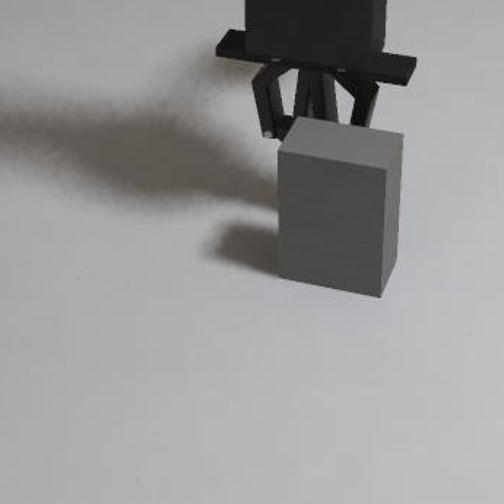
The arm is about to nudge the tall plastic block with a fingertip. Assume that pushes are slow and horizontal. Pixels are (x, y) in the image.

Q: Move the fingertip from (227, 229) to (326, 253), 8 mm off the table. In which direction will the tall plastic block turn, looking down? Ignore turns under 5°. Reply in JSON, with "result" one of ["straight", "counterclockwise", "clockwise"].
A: {"result": "straight"}
